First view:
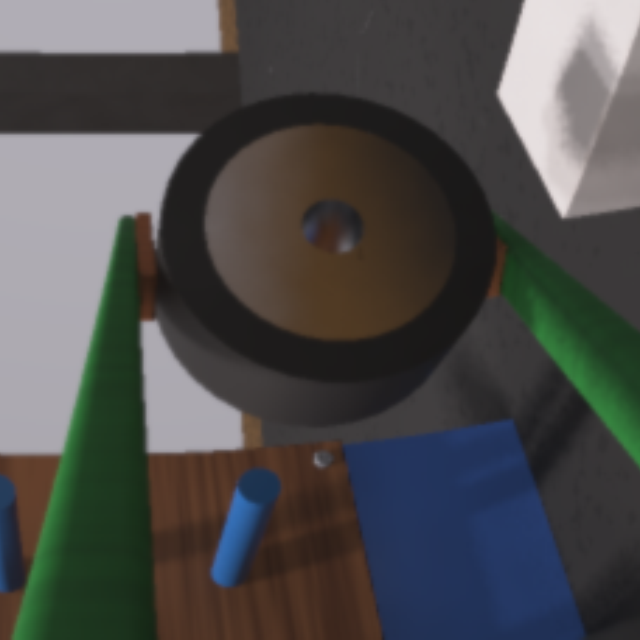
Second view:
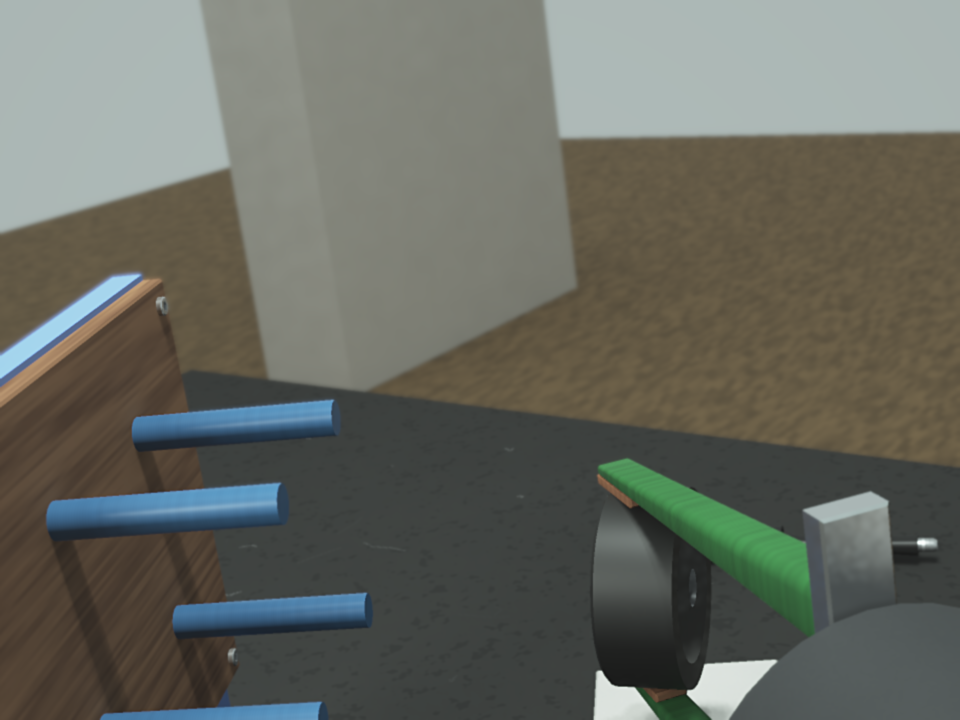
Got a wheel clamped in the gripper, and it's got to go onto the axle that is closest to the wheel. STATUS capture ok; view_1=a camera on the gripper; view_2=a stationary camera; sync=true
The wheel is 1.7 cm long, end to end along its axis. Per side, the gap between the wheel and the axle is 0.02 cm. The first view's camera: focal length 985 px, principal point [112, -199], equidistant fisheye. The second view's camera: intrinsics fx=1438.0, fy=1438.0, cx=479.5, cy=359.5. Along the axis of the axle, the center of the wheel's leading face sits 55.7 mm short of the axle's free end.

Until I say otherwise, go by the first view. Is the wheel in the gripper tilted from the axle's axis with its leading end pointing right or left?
left
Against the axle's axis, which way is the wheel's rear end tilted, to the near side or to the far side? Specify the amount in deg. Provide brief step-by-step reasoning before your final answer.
If it were straight, the wheel would be seen about 39° from end-on
It's seen about 29° from end-on
Its rear end leans 39 - 29 = 10° to the near side, so its leading end points to the far side
=> near side, 10 degrees
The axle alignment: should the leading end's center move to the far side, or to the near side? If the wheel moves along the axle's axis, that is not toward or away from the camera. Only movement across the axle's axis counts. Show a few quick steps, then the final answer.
The first view: leading end at [307, 286], axle at [259, 485]
The second view: leading end at [615, 585], axle at [368, 610]
Let g be the gap along the axis, d the offset away from the first view's camera, and s the offset to the right in the first view
s ≈ -1.6 mm
In the first view it looks 29.5 mm out along the axis: 0.46 g + 0.89 d + 0.01 s = 29.5
In the second view it looks 55.0 mm out along the axis: 0.97 g + 0.24 d + 0.02 s = 55.0
Solving: g = 55.6 mm, d = 4.4 mm
=> near side
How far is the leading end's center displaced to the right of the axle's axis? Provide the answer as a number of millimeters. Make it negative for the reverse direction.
-1.6
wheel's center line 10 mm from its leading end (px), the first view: [321, 253]
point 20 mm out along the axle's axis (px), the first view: [276, 434]
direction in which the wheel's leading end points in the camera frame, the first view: [-0.03, 0.82, 0.58]
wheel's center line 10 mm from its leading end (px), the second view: [659, 586]
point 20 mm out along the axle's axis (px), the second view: [455, 604]
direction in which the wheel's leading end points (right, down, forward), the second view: [-0.94, 0.03, 0.34]
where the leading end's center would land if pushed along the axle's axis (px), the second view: [372, 601]
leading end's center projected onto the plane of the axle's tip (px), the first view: [256, 464]
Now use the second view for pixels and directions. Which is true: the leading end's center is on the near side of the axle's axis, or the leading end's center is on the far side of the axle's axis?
far side
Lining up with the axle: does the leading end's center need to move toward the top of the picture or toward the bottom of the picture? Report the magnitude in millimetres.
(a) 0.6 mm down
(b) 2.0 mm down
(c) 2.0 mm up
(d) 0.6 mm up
b
